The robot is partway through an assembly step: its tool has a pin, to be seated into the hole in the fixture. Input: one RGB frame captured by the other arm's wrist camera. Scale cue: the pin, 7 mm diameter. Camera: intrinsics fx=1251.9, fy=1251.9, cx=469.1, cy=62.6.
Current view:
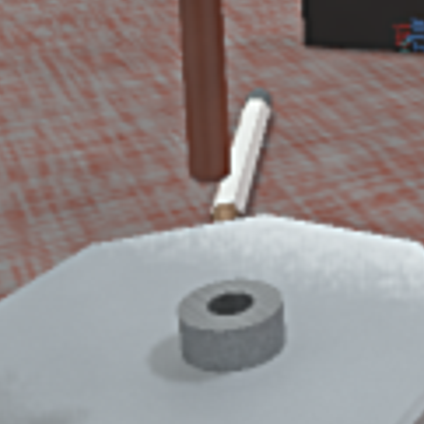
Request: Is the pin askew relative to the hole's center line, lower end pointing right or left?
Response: Left
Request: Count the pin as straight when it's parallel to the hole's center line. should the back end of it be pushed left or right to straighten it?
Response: left
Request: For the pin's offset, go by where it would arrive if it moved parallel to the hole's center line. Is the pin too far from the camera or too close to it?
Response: Too close to the camera, by 10.3 mm.
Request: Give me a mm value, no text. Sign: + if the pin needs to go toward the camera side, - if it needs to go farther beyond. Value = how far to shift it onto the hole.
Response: -10.3
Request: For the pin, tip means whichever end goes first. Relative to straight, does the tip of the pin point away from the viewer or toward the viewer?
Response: toward
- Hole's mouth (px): (230, 303)
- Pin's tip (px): (210, 180)
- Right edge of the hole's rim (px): (254, 300)
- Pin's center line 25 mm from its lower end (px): (202, 29)
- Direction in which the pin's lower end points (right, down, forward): [0.04, 1.00, 0.08]
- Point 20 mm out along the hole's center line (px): (220, 201)
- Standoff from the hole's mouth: 28.3 mm
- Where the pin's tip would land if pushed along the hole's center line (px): (225, 333)
